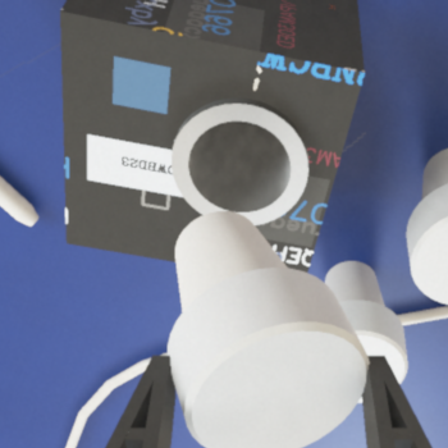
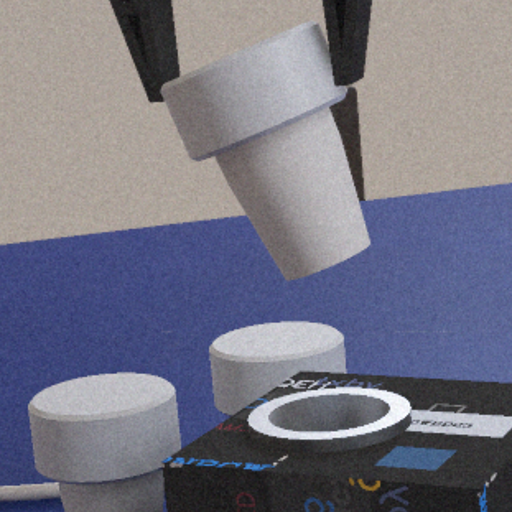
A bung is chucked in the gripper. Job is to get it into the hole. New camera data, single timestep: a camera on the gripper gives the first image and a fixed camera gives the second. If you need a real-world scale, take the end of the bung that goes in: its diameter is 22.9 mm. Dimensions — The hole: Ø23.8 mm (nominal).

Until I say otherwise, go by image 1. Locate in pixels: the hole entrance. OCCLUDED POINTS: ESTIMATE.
(239, 169)
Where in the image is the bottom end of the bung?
(217, 248)
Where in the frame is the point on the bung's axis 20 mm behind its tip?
(244, 311)
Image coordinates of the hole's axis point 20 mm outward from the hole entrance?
(233, 220)
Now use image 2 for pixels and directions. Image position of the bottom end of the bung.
(328, 261)
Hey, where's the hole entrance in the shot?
(329, 412)
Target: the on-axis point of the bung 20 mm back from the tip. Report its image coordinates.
(286, 164)
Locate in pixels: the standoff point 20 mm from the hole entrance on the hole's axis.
(320, 312)
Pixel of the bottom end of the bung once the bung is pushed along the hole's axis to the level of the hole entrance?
(340, 412)
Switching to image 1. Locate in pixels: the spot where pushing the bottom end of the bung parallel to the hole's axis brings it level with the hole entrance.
(229, 167)
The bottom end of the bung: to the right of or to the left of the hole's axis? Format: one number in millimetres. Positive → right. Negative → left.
-2.3
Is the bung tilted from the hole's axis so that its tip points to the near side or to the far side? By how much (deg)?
3° to the far side
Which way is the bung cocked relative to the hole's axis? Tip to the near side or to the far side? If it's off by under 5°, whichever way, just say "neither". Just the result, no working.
neither
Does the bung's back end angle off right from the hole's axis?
Yes
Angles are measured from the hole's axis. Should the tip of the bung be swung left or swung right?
It should be swung right.
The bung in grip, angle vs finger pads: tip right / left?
Left
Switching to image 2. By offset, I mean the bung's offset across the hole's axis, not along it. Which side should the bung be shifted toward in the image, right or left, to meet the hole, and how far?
Left, 2.2 mm
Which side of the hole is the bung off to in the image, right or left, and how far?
Right, 2.2 mm
